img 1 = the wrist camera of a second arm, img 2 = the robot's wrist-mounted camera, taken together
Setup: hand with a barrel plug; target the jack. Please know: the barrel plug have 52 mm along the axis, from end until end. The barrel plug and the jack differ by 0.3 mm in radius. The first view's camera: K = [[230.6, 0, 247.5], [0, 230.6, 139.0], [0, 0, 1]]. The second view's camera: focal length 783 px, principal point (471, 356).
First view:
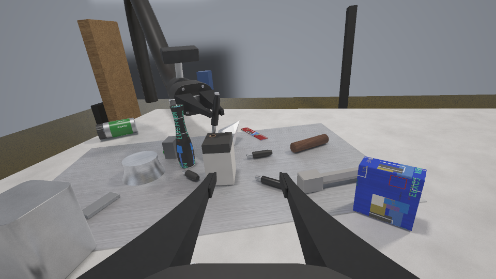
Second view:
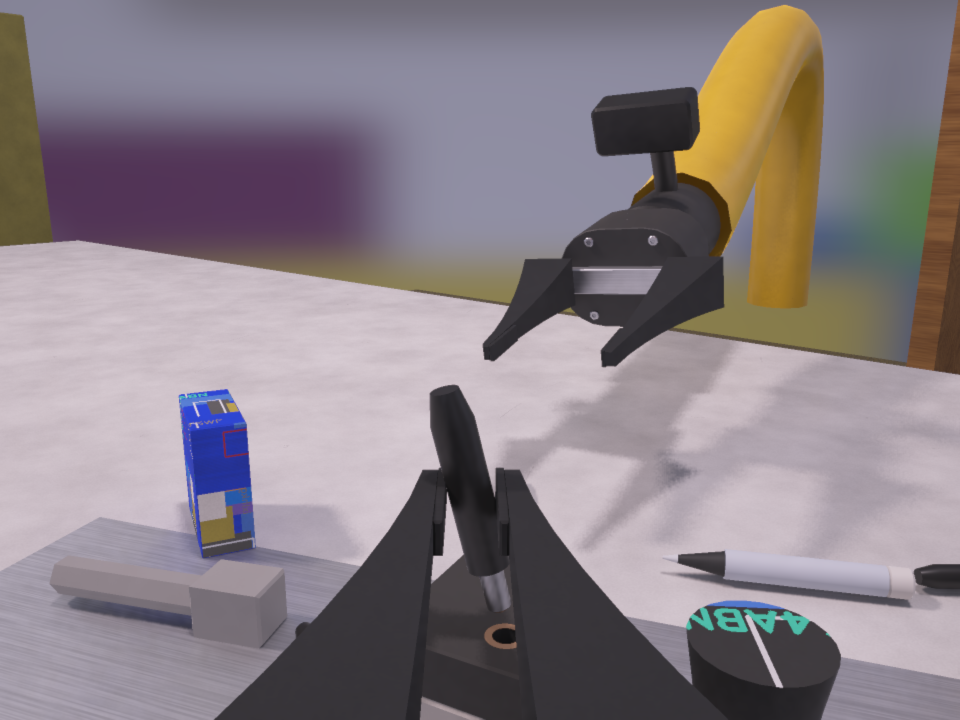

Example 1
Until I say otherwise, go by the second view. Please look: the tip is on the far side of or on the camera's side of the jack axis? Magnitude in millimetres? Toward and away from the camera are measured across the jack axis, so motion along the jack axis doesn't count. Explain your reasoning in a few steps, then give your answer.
The second view: tip at (500, 607), jack at (505, 636)
The first view: tip at (213, 132), jack at (212, 135)
Let g be the gap along the axis, d the offset away from the second view's camera, and s the offset to the right in the second view
s ≈ -1.3 mm
In the second view it looks 5.9 mm out along the axis: 0.83 g + 0.56 d = 5.9
In the first view it looks 4.2 mm out along the axis: 0.94 g - 0.34 d - 0.08 s = 4.2
Solving: g = 5.3 mm, d = 2.7 mm
Answer: Far side, 2.7 mm
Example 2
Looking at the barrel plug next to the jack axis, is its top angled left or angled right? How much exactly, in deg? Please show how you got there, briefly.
Tip at (500, 607)
50 mm back along its center line: (446, 398)
If it were straight, that would be at (502, 392)
The difference has a component of 55.6 px left
At about 4.84 px/mm, that's 55.6 / 4.84 = 11.5 mm
Its top leans asin(11.5 / 50) = 13° that way, so its tip points right
Answer: Left, 13 degrees
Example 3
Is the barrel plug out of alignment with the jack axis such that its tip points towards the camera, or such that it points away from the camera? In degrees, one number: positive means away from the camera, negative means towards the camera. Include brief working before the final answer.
If it were straight, the barrel plug would be seen about 58° from end-on
It's seen about 58° from end-on
Its top leans 58 - 58 = 0°
Answer: 0
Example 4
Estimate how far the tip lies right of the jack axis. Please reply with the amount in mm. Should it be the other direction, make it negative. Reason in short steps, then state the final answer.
Tip at (500, 607), jack at (505, 636)
Gap along the axis ≈ 5.3 mm
Pushed straight in, it lands at (499, 628)
Its miss has a component of 5.9 px left
Scale that way ≈ 4.51 px/mm
Offset = 5.9 / 4.51 = 1.3 mm
Answer: -1.3
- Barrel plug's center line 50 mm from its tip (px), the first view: (217, 96)
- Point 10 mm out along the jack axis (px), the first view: (211, 129)
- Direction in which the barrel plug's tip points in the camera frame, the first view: [-0.14, 0.95, 0.28]
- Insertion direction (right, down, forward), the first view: [0.07, 0.92, 0.38]
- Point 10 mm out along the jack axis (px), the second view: (506, 595)
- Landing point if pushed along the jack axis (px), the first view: (214, 136)
